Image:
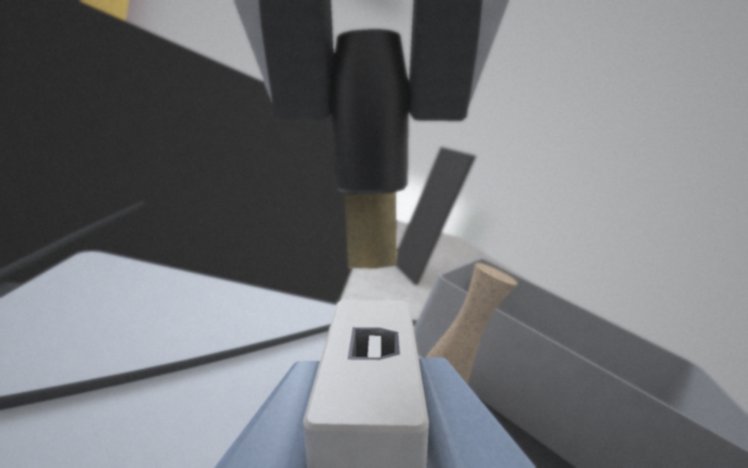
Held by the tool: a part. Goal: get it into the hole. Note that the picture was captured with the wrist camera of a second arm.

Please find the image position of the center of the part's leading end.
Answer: (374, 259)

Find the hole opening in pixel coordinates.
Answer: (374, 342)

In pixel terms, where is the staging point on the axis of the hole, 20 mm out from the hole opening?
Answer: (374, 239)

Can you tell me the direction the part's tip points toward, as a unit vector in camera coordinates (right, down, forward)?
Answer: [0.02, 0.95, 0.31]

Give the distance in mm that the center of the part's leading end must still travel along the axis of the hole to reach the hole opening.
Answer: 16.9 mm

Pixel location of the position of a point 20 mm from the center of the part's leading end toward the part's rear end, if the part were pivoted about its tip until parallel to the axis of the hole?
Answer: (373, 133)

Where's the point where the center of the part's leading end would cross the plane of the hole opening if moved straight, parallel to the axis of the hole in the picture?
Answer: (374, 347)

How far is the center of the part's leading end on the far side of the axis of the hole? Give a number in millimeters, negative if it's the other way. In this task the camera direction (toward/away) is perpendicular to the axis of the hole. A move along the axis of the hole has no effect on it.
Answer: -1.4

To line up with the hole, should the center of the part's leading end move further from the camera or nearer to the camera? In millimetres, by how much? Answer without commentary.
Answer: 1.4 mm further

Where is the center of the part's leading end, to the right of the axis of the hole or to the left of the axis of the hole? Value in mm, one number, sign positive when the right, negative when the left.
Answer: 0.0

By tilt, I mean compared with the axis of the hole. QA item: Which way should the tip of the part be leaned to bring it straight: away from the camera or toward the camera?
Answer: The tip should be leaned 2° toward the camera.

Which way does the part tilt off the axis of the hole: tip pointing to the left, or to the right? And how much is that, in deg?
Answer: 1 degree right

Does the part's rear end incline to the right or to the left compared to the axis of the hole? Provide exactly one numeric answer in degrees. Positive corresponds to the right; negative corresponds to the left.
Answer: -1

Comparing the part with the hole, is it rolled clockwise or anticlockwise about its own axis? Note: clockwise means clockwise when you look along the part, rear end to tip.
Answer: Clockwise

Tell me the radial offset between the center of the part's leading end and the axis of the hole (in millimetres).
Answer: 1.4
